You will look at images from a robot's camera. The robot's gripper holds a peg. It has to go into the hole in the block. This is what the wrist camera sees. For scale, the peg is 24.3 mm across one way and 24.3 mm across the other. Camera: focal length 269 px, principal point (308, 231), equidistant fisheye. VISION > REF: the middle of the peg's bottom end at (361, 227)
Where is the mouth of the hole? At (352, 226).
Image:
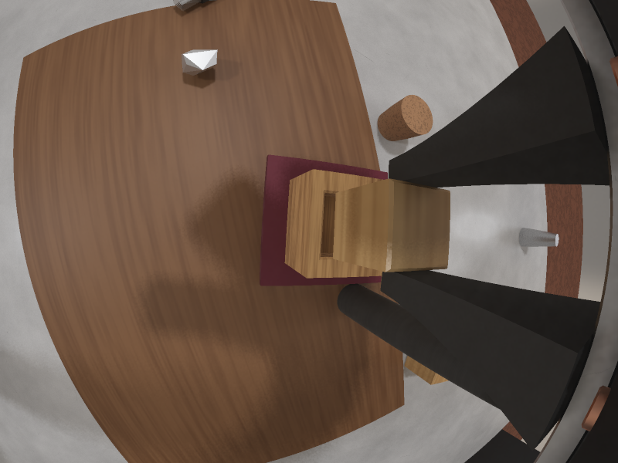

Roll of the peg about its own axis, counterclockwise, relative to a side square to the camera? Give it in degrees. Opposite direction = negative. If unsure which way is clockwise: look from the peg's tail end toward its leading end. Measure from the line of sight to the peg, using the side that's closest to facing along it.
-3
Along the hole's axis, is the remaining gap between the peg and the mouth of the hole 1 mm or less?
no
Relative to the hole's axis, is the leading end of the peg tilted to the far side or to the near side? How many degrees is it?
0 degrees
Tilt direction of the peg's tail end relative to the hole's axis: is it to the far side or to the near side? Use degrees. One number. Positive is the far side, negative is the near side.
0
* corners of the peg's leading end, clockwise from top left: (336, 195), (385, 201), (383, 256), (334, 256)
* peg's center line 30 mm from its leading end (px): (412, 227)
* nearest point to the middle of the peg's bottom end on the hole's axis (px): (369, 228)
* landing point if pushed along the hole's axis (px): (345, 226)
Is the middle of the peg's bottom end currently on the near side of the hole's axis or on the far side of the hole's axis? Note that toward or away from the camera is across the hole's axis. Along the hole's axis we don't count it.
near side
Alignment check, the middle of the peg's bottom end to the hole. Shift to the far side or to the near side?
far side
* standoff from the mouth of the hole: 14 mm
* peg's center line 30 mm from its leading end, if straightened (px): (412, 232)
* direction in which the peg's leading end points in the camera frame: [-0.33, -0.01, 0.94]
